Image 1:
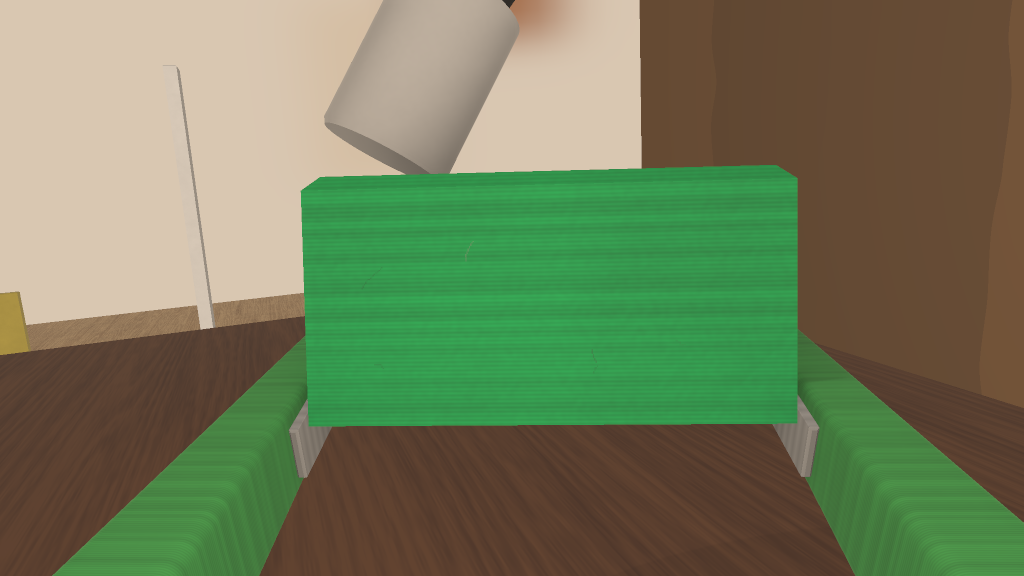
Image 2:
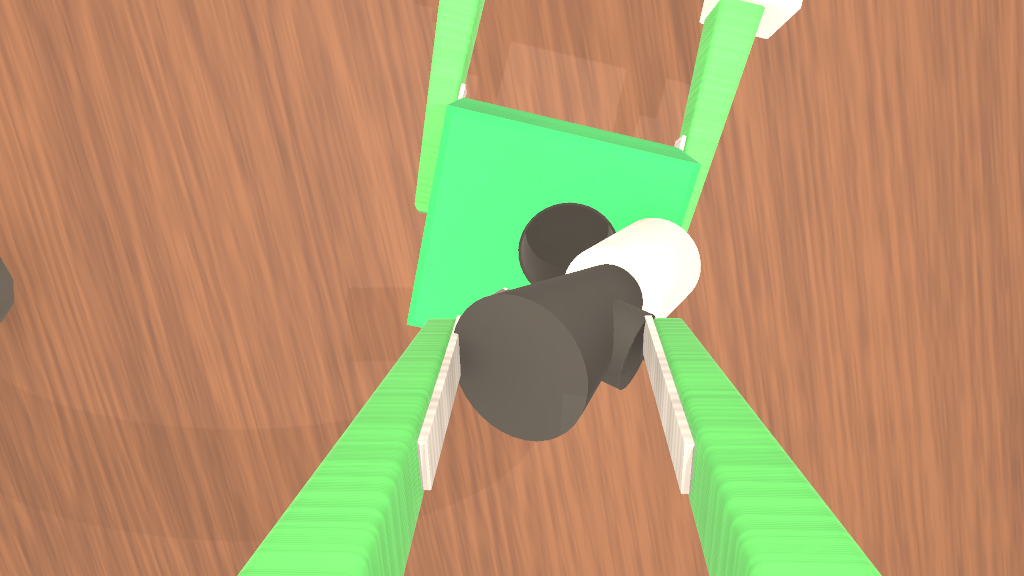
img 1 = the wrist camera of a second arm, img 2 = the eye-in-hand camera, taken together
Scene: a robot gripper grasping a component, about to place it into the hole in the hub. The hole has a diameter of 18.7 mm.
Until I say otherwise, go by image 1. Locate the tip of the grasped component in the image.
(383, 155)
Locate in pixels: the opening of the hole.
(510, 190)
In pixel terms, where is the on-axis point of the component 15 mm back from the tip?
(435, 51)
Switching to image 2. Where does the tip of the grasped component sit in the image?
(656, 261)
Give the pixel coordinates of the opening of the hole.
(568, 252)
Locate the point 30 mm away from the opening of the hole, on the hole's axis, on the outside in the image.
(573, 307)
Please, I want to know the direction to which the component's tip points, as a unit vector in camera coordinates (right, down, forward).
[0.52, -0.28, 0.81]
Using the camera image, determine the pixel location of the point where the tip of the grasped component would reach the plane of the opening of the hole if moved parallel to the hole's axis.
(653, 254)
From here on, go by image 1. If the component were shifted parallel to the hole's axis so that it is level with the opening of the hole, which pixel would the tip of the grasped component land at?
(384, 191)
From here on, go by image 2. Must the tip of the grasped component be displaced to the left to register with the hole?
Yes
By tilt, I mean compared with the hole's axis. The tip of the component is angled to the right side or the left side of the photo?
It is angled to the right side.
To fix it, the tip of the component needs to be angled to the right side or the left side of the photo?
It needs to be angled to the left side.
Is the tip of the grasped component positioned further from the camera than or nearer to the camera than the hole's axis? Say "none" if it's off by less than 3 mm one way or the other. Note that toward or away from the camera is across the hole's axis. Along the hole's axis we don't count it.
Further
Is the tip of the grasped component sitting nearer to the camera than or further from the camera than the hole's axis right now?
Further
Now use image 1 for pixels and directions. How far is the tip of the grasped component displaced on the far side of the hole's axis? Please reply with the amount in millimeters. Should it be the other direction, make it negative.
-1.1
